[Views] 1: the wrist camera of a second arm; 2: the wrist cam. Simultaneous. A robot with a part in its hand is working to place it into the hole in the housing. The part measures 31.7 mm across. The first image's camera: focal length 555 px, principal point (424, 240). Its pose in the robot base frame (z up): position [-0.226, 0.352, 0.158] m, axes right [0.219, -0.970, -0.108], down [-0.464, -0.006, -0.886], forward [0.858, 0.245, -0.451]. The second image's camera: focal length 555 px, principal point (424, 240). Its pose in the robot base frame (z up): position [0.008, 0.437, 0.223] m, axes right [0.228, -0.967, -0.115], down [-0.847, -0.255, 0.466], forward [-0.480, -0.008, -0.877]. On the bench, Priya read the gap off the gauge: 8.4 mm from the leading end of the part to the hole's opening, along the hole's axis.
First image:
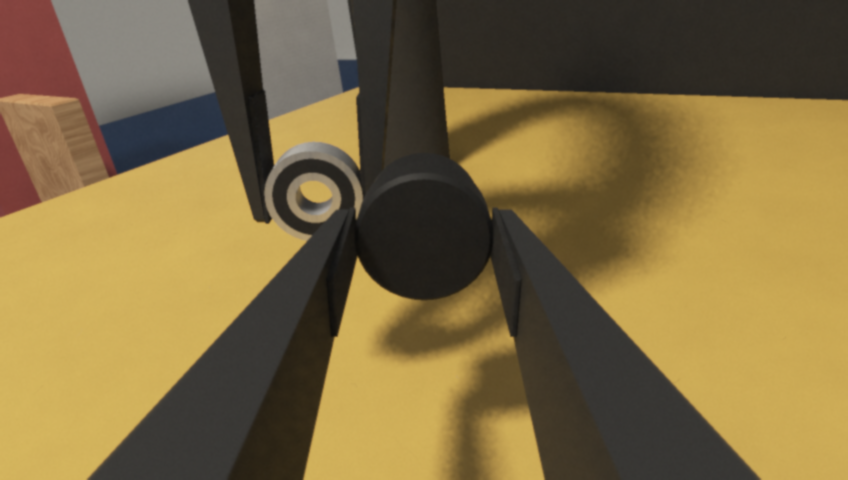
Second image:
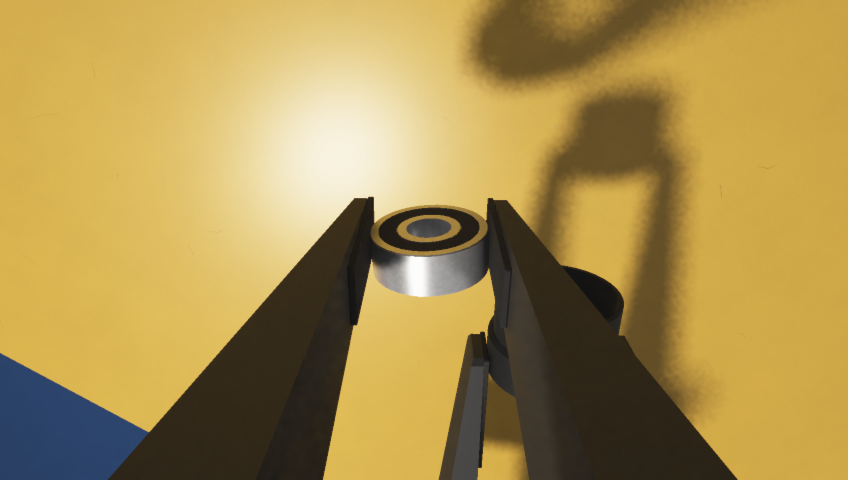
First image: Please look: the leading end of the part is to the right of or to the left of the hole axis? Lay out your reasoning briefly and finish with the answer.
Leading end at (314, 198), hole at (423, 207)
Gap along the axis ≈ 8.4 mm
Pushed straight in, it lands at (309, 207)
Its miss has a component of 111.0 px to the left
Scale that way ≈ 3.21 px/mm
Offset = 111.0 / 3.21 = 34.6 mm
So: left

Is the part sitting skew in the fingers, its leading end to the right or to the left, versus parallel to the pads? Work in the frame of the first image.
right

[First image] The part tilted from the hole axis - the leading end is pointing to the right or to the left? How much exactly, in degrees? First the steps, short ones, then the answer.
Leading end at (314, 198)
10 mm back along its center line: (317, 187)
If it were straight, that would be at (319, 188)
The difference has a component of 2.0 px to the left
At about 2.96 px/mm, that's 2.0 / 2.96 = 0.7 mm
Its tail end leans asin(0.7 / 10) = 4° that way, so its leading end points to the right
So: right, 4 deg

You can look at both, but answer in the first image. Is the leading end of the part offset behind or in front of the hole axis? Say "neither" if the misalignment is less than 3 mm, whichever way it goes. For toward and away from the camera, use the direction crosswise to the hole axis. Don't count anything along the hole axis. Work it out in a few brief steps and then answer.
The first image: leading end at (314, 198), hole at (423, 207)
The second image: leading end at (430, 265), hole at (558, 293)
Let g be the gap along the axis, d the offset away from the first image's camera, and s the offset to the right in the first image
s ≈ -34.6 mm
In the first image it looks 3.0 mm out along the axis: 0.36 g - 0.9 d - 0.26 s = 3.0
In the second image it looks 2.5 mm out along the axis: 0.87 g + 0.42 d + 0.26 s = 2.5
Solving: g = 8.4 mm, d = 10.0 mm
So: behind
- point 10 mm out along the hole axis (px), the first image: (423, 196)
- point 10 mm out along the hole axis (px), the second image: (562, 261)
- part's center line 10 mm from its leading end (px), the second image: (429, 232)
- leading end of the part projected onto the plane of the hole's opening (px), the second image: (430, 291)

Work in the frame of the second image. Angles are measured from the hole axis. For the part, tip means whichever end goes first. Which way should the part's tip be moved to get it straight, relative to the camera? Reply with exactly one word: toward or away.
toward

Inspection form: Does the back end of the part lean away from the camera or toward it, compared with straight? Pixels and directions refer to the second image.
The back end leans 2° toward the camera.

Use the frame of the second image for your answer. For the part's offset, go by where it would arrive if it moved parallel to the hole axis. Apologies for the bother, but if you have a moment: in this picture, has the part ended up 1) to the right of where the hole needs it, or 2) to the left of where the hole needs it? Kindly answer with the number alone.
2
